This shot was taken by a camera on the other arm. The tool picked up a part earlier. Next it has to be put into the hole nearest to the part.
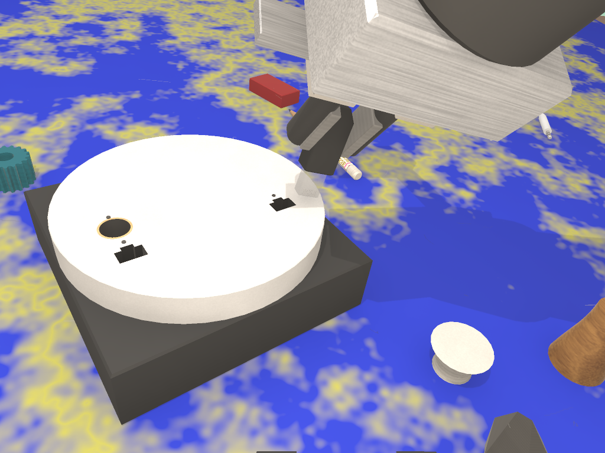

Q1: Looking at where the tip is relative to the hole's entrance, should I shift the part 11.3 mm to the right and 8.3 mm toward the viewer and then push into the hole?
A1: Not yet. That move goes the wrong way. Tilt the part's top 12° to the left and 11° toward the viewer, pivoting on its tip. Turn it 18° anticlockwise, as seen from its top. Shift the part 11.3 mm to the left and 8.3 mm toward the viewer. Then guide it straight in.
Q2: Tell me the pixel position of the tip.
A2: (305,193)
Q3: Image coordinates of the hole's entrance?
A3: (282,204)
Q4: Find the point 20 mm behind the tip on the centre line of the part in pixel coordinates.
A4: (318,159)
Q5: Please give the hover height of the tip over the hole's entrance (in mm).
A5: 3.1
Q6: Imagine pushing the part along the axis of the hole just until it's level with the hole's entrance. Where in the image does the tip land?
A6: (305,198)
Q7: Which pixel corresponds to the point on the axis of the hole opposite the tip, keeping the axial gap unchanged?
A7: (283,199)
